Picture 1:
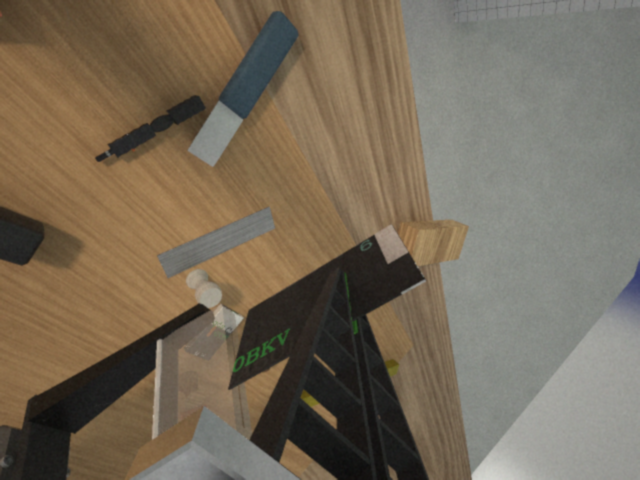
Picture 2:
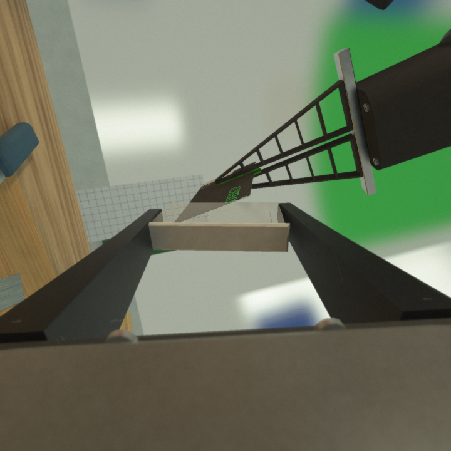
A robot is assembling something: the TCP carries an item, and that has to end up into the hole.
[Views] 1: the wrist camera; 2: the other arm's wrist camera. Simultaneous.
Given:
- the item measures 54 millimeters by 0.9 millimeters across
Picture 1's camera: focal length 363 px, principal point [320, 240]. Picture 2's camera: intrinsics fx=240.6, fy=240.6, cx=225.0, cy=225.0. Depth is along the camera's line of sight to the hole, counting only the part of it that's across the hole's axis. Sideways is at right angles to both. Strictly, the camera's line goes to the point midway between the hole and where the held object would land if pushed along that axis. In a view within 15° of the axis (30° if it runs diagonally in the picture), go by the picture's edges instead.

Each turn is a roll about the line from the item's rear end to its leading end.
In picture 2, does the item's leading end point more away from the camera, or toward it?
Toward
